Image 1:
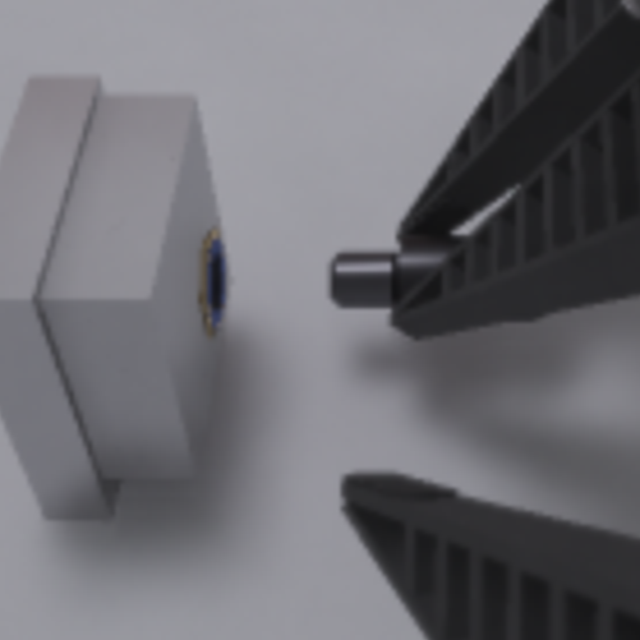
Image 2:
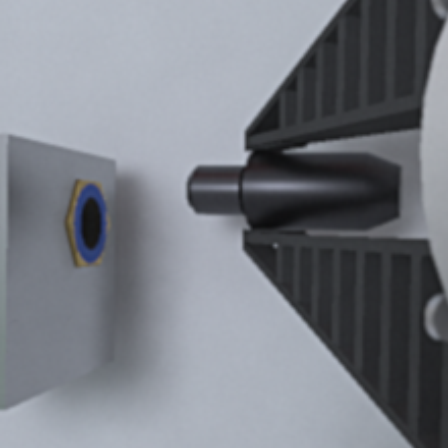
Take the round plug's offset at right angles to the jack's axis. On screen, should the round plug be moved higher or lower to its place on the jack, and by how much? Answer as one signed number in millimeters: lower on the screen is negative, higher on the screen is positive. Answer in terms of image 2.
-7.4 mm
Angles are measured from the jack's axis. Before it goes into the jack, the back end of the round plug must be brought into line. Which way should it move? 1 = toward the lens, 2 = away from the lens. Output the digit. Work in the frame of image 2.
2
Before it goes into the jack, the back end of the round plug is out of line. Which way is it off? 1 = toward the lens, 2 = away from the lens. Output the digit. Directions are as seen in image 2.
1
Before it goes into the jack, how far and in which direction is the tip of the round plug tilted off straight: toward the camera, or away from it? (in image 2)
3.0° away from the camera
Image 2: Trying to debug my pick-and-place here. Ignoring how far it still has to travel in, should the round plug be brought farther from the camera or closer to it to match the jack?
Closer
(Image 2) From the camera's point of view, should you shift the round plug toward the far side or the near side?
The near side
